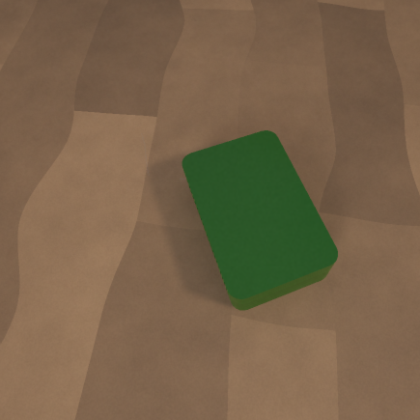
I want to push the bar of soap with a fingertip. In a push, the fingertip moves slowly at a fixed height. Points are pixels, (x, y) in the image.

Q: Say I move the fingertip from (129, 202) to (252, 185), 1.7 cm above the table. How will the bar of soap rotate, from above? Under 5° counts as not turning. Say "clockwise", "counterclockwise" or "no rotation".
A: clockwise
